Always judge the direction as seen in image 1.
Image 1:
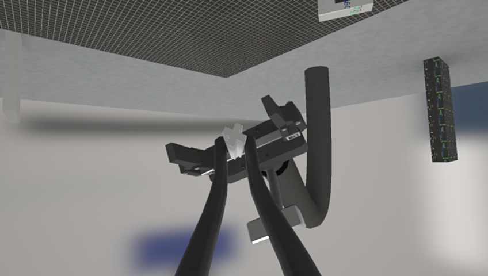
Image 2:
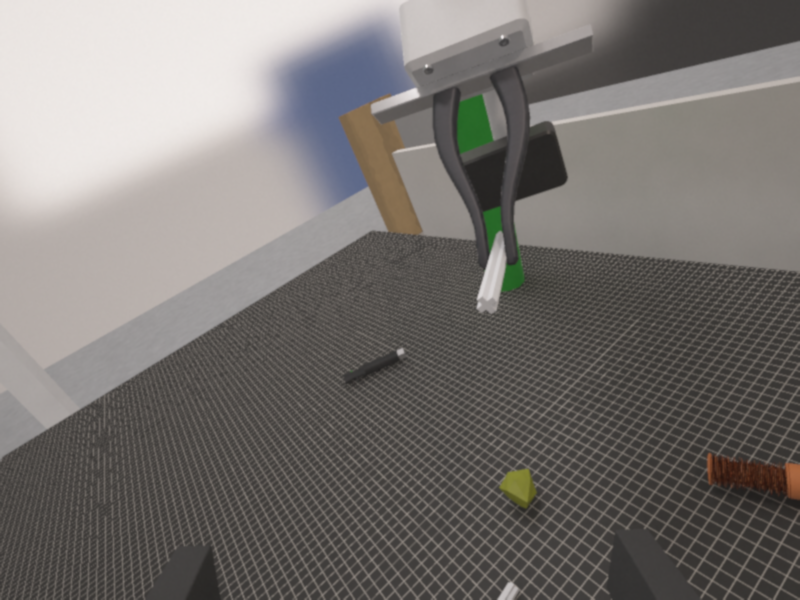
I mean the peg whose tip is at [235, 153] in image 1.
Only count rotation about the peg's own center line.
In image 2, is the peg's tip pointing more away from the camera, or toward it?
Toward
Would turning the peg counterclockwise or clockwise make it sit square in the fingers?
Counterclockwise
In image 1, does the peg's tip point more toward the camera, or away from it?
Away
